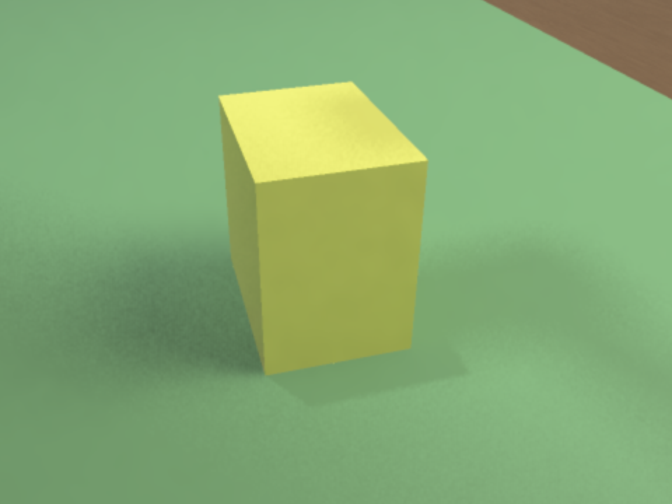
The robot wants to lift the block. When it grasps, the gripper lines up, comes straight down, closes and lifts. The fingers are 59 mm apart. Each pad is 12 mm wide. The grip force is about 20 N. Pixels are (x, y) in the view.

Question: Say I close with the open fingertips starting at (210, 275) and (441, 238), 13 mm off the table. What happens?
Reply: It's held firmly, and lifts cleanly.
